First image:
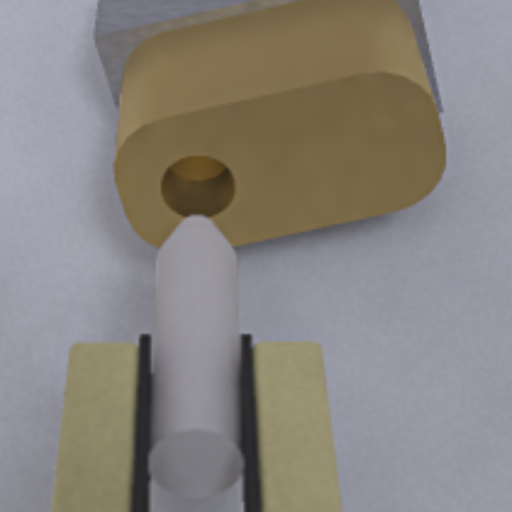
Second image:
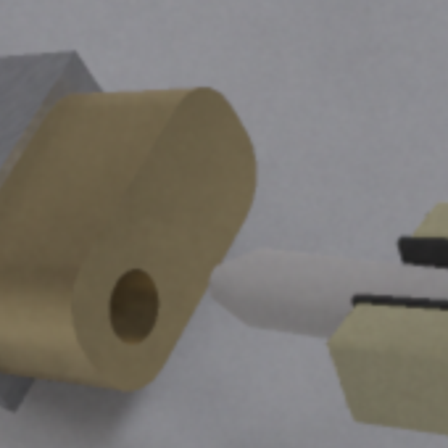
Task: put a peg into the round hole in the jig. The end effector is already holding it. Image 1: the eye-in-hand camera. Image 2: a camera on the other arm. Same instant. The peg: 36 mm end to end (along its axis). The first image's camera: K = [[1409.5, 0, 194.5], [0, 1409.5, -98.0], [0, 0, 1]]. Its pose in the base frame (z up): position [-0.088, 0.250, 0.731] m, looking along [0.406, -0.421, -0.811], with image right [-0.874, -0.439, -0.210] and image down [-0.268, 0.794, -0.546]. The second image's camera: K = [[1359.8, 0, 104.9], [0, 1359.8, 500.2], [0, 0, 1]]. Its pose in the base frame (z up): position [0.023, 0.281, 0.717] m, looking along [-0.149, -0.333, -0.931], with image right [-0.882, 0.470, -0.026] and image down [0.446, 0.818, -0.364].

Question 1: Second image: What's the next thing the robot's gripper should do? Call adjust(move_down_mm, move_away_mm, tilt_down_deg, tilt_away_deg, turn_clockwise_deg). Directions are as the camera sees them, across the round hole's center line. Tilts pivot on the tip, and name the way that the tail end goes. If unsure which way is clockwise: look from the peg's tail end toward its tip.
adjust(4.0, 3.6, -3, -2, 0)
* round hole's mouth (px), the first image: (198, 187)
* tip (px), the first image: (196, 230)
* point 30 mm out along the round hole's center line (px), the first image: (199, 334)
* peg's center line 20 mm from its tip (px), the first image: (196, 347)
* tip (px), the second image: (220, 283)
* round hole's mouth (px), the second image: (134, 307)
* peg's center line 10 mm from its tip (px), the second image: (286, 292)
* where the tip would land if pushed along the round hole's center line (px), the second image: (119, 276)
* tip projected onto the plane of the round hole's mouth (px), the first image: (196, 154)
